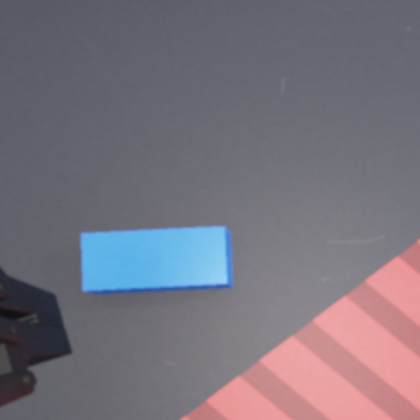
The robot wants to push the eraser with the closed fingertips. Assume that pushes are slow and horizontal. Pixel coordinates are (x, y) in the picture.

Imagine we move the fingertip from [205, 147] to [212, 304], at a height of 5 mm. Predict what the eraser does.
It slides, and turns clockwise by about 60° (seen from above).
